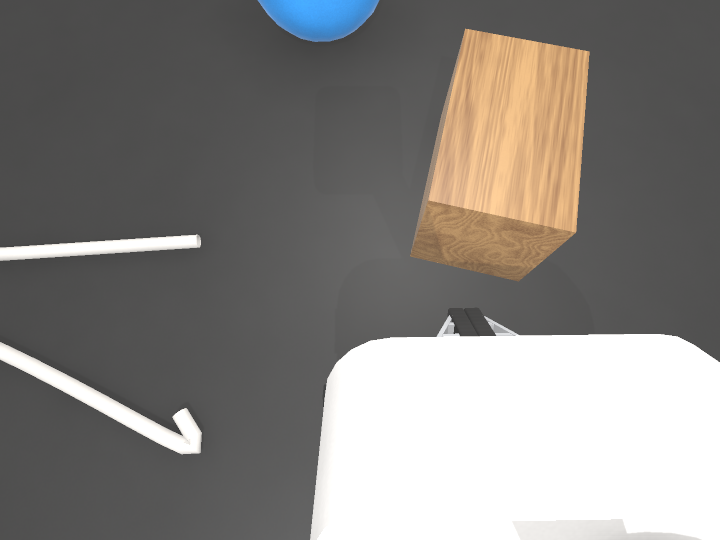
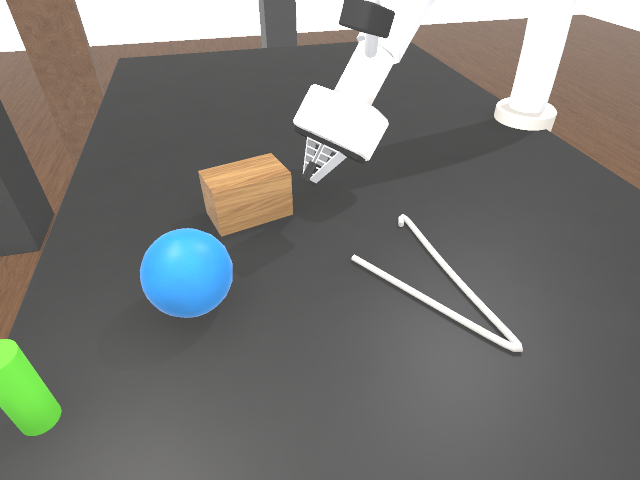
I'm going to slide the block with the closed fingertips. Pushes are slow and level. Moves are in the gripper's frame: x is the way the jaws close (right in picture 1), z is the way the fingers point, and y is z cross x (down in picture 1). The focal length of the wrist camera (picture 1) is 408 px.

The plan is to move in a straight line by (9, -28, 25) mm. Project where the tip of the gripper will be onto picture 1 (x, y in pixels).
(474, 239)

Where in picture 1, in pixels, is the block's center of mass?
(493, 161)

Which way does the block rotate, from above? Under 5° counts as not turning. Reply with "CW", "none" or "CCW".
none

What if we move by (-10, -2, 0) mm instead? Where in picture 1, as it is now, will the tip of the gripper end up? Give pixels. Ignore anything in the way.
(436, 321)

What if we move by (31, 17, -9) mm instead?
(542, 373)
